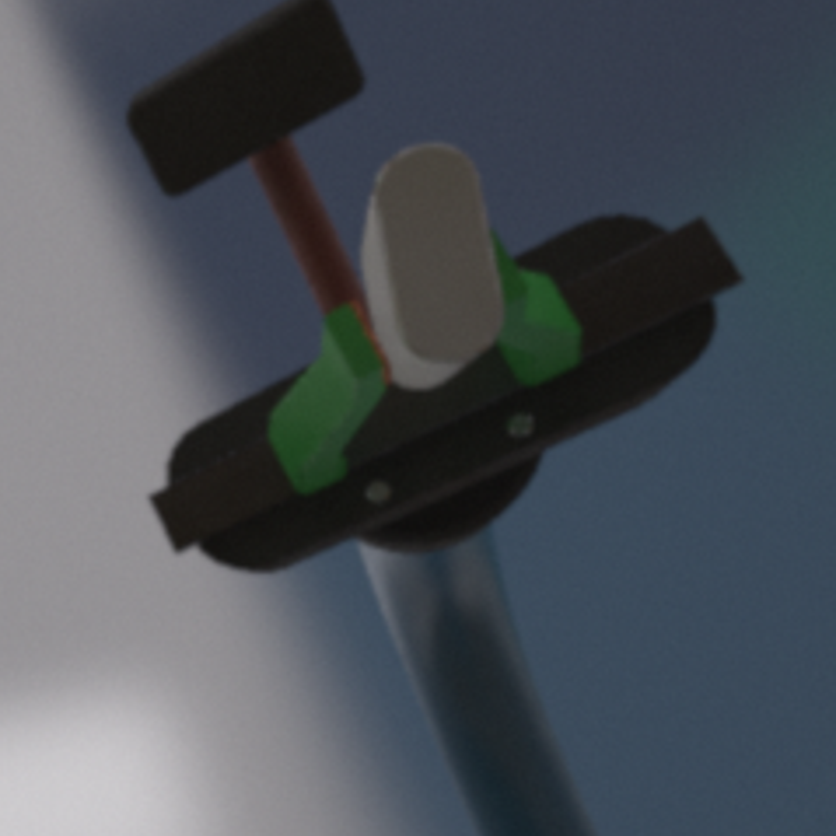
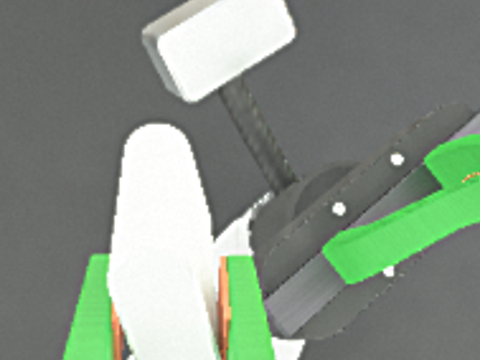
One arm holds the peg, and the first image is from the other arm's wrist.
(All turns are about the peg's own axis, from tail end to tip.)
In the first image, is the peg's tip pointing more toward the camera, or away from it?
Toward
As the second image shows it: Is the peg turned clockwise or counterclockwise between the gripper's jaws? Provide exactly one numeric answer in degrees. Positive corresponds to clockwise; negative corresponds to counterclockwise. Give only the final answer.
-15.8
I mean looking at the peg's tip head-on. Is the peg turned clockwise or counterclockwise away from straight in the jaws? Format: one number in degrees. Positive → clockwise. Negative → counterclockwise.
15.8
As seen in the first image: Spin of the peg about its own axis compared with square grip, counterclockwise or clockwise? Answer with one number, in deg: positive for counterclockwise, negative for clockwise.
-15.8
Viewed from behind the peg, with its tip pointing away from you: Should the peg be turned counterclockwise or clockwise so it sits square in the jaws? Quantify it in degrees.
Clockwise, 15.8 degrees
